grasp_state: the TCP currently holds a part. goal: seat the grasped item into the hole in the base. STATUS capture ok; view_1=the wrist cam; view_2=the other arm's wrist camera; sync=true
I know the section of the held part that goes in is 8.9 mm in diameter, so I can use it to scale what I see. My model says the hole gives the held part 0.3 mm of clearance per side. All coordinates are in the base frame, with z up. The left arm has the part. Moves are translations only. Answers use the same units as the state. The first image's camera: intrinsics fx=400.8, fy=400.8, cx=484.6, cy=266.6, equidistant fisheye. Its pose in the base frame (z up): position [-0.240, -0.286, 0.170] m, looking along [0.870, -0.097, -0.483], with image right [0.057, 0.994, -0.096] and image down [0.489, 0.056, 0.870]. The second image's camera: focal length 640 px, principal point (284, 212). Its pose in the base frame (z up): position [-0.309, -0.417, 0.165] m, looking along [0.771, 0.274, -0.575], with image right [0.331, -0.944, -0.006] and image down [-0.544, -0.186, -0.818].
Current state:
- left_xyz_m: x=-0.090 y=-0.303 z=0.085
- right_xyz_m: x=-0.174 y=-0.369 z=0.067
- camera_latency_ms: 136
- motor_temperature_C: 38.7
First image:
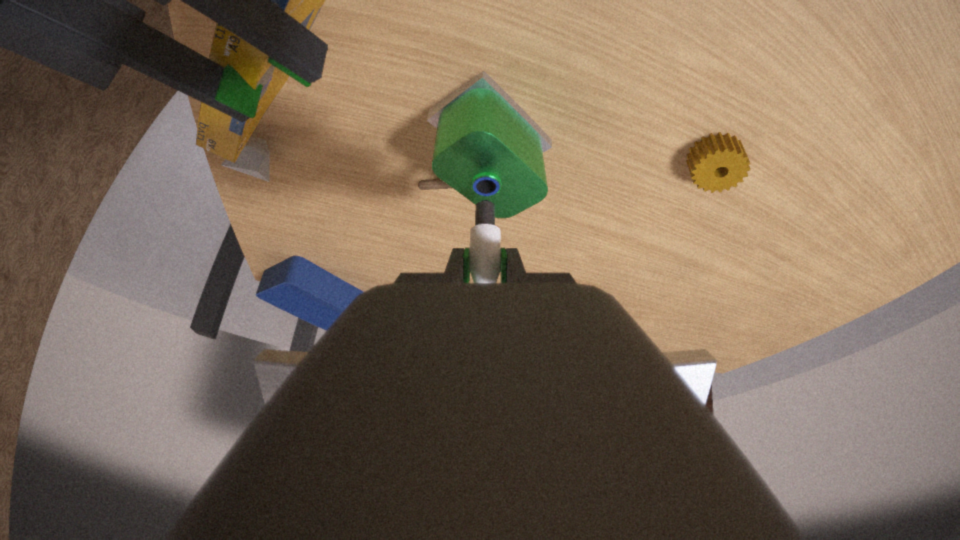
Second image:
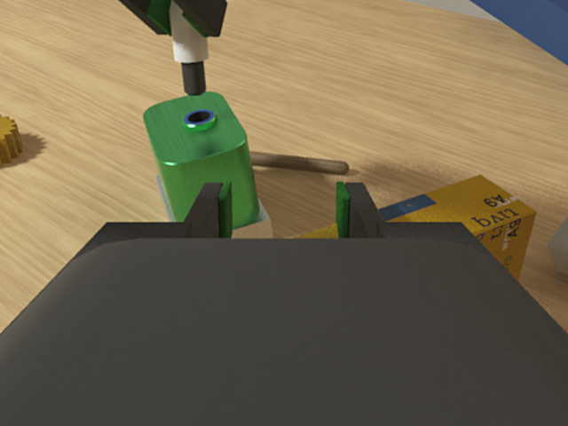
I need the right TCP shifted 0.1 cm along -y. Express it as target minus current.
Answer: x=0.000 y=-0.001 z=0.000
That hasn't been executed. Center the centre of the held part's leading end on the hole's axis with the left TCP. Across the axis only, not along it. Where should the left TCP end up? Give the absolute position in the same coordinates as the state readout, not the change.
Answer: x=-0.091 y=-0.302 z=0.085
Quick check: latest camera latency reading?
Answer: 136 ms
